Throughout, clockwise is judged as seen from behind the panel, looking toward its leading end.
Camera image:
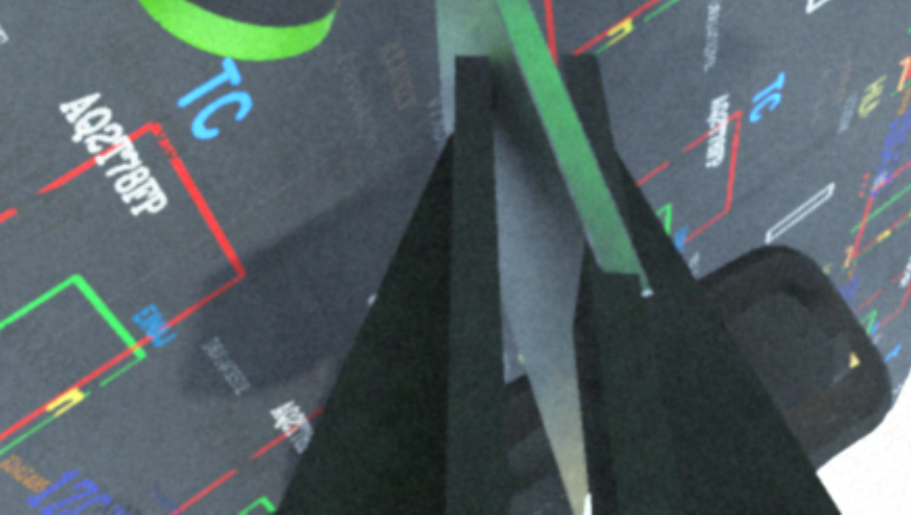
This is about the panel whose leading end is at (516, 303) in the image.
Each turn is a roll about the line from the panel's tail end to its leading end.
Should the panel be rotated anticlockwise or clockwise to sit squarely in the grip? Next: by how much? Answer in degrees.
clockwise, 15°
